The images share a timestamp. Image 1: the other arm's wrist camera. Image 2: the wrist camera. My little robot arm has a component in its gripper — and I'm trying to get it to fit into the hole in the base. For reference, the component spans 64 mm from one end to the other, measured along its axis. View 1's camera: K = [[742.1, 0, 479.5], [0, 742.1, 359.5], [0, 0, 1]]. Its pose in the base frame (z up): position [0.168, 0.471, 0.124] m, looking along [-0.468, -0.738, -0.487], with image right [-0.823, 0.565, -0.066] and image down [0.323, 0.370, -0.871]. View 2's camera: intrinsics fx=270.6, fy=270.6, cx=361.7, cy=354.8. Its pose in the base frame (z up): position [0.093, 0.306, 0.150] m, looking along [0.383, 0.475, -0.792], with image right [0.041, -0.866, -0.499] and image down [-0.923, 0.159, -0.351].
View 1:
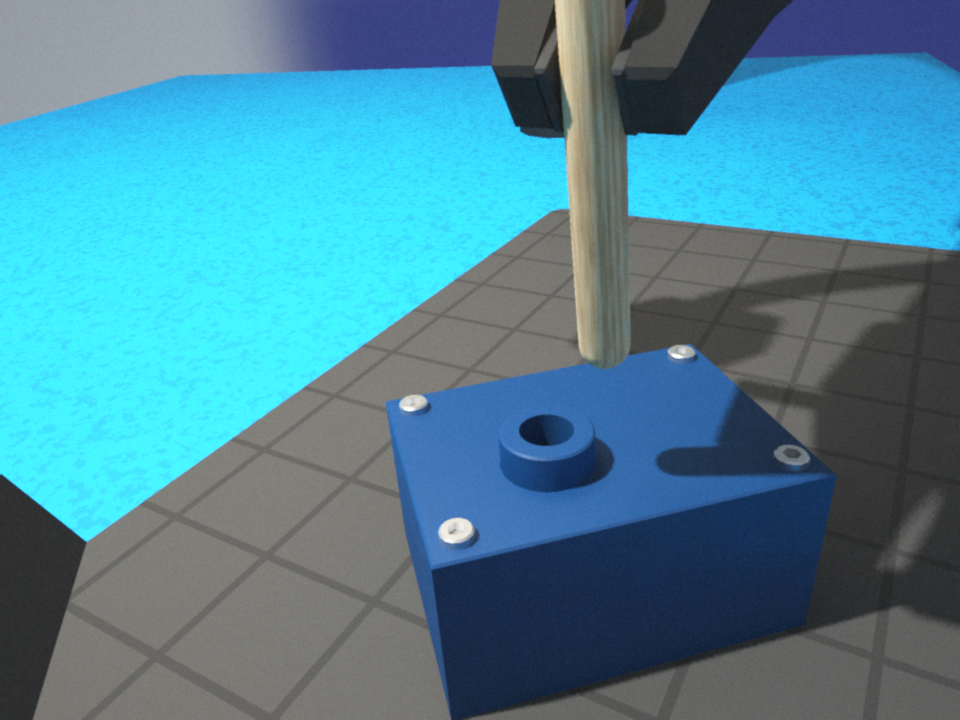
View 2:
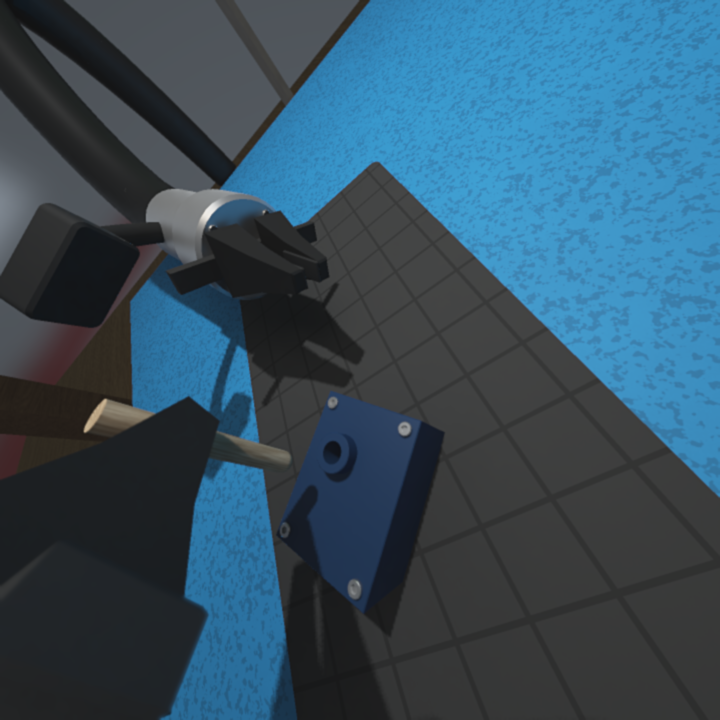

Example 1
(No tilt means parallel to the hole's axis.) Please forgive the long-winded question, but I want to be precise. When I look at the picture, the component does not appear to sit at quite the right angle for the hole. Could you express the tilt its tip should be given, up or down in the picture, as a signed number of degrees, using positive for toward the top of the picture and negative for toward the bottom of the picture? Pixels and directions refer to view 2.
+7.7°

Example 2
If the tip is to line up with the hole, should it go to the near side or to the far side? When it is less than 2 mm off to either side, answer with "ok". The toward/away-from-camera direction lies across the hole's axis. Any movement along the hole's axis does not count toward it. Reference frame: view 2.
near side

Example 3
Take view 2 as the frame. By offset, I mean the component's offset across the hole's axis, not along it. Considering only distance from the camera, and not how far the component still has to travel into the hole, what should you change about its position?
Move it closer to the camera

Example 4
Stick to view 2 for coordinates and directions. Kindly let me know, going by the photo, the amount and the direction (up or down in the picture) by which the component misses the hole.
Down, 5.7 mm

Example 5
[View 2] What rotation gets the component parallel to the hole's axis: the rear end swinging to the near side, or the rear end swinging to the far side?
near side

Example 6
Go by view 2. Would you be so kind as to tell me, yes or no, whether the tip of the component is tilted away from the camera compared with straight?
No
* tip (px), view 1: [605, 363]
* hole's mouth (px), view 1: [546, 429]
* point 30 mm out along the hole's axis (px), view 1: [542, 278]
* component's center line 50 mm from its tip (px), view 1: [591, 51]
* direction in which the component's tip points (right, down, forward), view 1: [0.13, 0.79, 0.60]
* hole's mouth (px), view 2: [332, 452]
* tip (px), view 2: [289, 463]
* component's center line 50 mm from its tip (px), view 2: [158, 430]
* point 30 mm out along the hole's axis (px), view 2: [283, 446]
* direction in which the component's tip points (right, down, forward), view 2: [0.55, 0.46, 0.69]
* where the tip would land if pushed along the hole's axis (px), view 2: [314, 464]
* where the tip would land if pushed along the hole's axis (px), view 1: [603, 442]

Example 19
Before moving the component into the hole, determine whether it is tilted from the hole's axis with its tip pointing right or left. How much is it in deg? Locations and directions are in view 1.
right, 3.1°

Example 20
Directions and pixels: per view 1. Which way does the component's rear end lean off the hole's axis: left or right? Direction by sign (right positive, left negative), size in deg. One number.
-3.1
